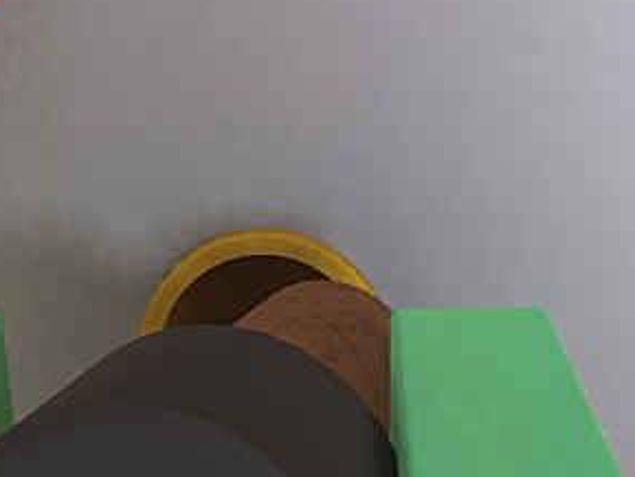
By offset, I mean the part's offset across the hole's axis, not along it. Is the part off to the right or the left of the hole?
It's off to the right.

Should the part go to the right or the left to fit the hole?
It should go to the left.

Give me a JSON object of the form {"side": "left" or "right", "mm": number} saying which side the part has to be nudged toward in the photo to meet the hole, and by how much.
{"side": "left", "mm": 5.1}

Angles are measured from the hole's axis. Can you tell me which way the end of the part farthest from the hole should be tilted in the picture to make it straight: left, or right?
Right

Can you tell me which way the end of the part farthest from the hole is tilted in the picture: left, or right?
Left

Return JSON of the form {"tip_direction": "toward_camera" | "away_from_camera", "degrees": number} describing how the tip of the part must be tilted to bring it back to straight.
{"tip_direction": "away_from_camera", "degrees": 3}
